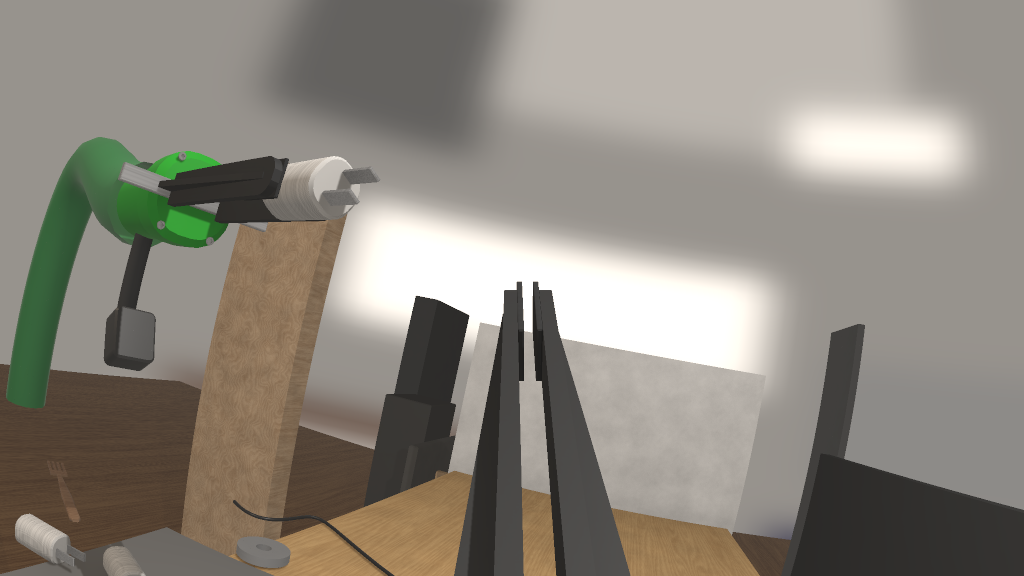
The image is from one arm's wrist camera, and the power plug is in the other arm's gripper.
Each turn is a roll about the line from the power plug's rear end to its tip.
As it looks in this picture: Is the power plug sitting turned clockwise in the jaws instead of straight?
yes

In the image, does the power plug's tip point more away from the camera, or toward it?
toward
